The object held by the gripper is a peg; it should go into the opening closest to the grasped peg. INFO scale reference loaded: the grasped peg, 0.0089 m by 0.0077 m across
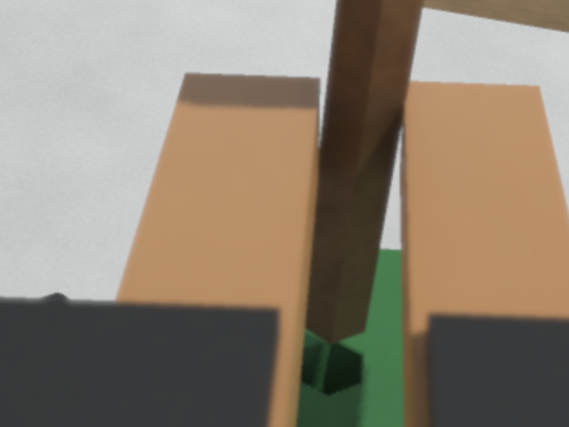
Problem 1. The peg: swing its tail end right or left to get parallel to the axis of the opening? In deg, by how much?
2.4° left
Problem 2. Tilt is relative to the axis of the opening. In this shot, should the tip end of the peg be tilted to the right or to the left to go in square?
It should be tilted to the right.
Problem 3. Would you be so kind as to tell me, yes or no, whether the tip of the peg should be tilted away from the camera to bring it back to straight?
No
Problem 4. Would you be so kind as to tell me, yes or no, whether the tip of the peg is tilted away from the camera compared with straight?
Yes
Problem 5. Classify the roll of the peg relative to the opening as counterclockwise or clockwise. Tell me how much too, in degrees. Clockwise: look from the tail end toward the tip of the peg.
0.0°
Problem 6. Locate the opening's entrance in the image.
(329, 365)
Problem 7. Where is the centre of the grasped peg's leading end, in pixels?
(333, 313)
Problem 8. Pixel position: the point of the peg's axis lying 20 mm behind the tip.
(349, 200)
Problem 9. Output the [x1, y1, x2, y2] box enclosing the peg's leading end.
[299, 284, 366, 343]
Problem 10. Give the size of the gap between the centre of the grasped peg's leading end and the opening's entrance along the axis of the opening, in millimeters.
8.9
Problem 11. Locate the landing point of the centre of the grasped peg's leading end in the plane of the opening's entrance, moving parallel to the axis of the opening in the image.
(329, 365)
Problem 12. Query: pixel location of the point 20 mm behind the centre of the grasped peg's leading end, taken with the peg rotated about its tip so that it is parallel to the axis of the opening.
(343, 181)
